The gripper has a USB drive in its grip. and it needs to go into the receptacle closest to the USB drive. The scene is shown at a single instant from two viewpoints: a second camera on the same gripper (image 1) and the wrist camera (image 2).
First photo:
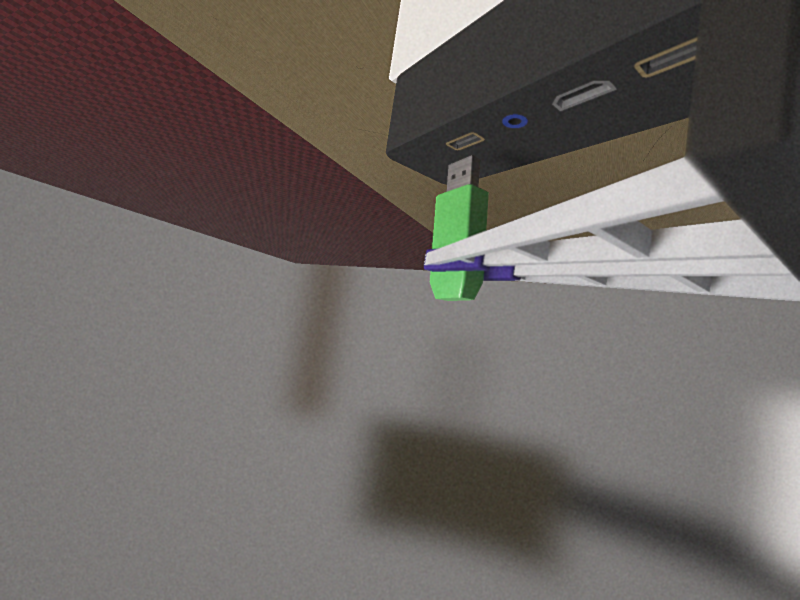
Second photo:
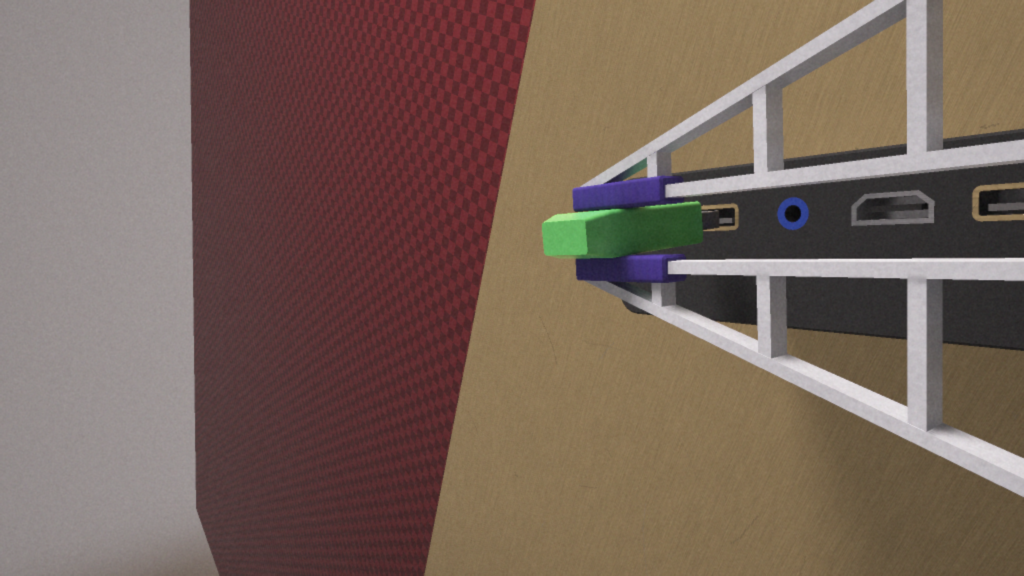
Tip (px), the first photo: (464, 161)
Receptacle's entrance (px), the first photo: (464, 141)
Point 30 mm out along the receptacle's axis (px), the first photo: (454, 220)
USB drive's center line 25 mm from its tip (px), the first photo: (459, 228)
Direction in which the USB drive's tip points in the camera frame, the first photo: [0.08, -0.99, 0.10]
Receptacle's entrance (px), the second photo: (714, 217)
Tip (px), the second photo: (699, 220)
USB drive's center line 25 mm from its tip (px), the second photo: (639, 228)
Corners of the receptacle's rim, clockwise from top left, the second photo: (695, 210), (734, 207), (735, 226), (695, 227)
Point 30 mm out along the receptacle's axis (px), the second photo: (641, 222)
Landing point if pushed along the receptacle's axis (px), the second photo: (716, 219)
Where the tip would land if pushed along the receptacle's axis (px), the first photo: (466, 141)
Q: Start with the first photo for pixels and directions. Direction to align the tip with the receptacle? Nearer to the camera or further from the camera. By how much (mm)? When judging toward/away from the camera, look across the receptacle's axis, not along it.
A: 0 mm
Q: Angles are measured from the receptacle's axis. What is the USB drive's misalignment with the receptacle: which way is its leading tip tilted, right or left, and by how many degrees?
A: Left, 3 degrees
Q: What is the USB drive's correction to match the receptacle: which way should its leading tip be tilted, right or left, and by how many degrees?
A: Right, 3 degrees
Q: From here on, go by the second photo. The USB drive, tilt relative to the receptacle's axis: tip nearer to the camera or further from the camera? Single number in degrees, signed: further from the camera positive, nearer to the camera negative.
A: +3
